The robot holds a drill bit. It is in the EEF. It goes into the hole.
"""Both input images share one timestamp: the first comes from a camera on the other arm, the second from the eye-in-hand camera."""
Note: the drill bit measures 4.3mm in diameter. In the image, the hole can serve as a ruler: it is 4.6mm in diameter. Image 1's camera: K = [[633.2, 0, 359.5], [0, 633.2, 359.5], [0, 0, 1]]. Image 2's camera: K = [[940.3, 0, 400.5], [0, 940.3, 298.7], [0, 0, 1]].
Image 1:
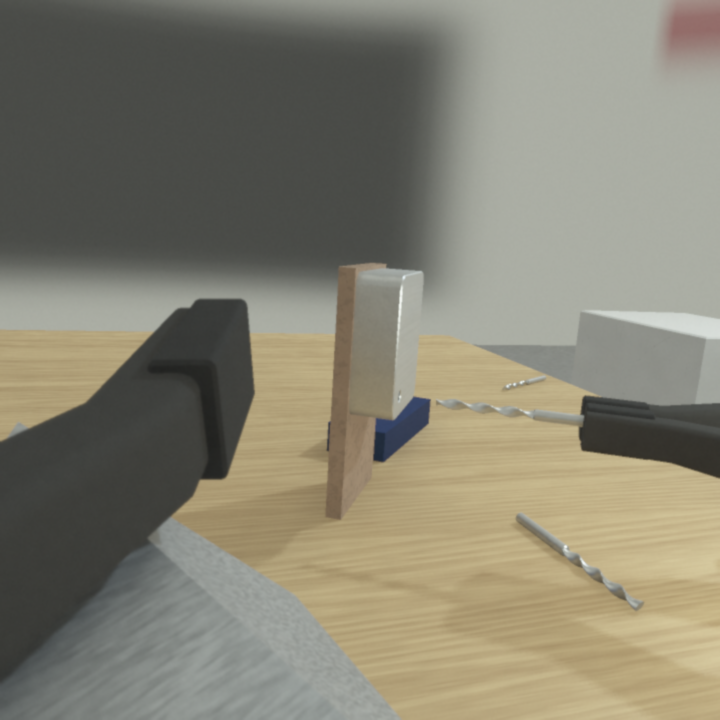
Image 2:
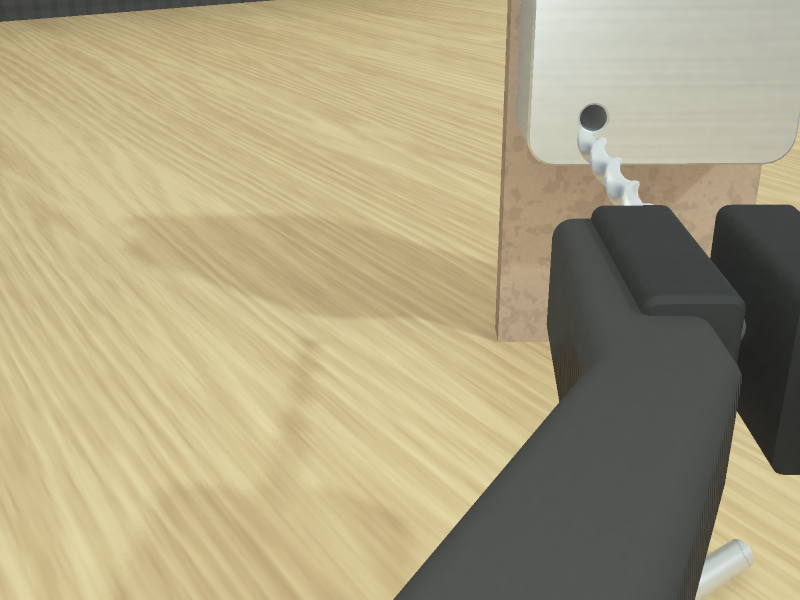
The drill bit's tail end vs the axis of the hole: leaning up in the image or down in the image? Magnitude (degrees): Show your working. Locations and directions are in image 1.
Leading end at (436, 402)
50 mm back along its center line: (569, 419)
If it were straight, that would be at (569, 419)
The difference has a component of 0.0 px down in the image
At about 2.69 px/mm, that's 0.0 / 2.69 = 0.0 mm
Its tail end leans asin(0.0 / 50) = 0° that way
So: 0°

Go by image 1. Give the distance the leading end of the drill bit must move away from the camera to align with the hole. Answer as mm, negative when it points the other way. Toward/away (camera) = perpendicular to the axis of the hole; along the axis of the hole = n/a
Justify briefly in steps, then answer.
Image 1: leading end at (436, 402), hole at (399, 396)
Image 2: leading end at (588, 139), hole at (593, 118)
Let g be the gap along the axis, d the offset away from image 1's camera, and s the offset downward in image 1
s ≈ 0.5 mm
In image 1 it looks 14.6 mm out along the axis: 0.98 g + 0.19 d = 14.6
In image 2 it looks 2.0 mm out along the axis: 0.3 g + 0.78 d + 0.55 s = 2.0
Solving: g = 15.6 mm, d = -3.8 mm
So: +3.8

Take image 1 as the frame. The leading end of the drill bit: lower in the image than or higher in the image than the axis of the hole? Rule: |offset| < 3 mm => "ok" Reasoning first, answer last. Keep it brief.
Leading end at (436, 402), hole at (399, 396)
Gap along the axis ≈ 15.6 mm
Pushed straight in, it lands at (397, 397)
Its miss has a component of 1.3 px down in the image
Scale that way ≈ 2.49 px/mm
Offset = 1.3 / 2.49 = 0.5 mm
So: ok
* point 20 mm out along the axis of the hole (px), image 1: (448, 402)
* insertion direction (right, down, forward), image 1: [-0.96, -0.11, 0.25]
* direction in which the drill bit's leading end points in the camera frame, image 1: [-0.96, -0.11, 0.25]
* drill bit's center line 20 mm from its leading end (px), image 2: (615, 177)
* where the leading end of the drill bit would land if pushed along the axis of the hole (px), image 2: (572, 116)

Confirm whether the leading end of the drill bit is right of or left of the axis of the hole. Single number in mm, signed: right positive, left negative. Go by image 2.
-3.7

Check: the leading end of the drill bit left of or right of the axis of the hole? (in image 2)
left
